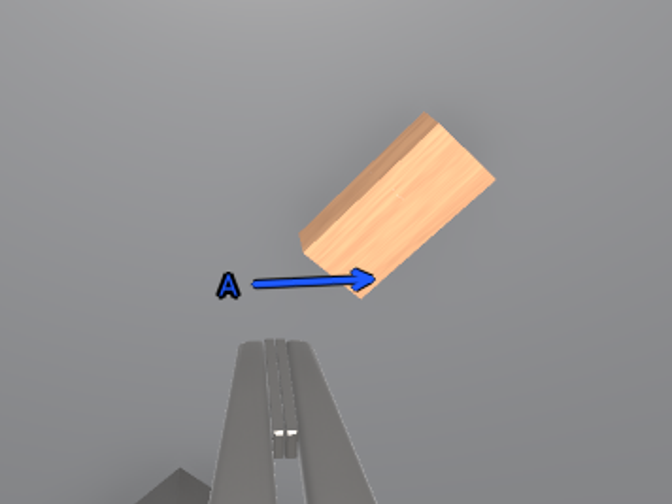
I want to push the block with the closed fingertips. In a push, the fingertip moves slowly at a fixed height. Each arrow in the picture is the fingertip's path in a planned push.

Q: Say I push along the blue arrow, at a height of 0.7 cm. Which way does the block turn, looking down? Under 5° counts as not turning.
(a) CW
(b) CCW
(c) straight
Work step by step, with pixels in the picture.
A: The push goes from (255, 284) to (370, 279).
In the picture, it goes mostly right.
The center of mass is at (391, 208).
The push's line passes below the center of mass.
Pushing right, below the center of mass, turns it counterclockwise.
Answer: b
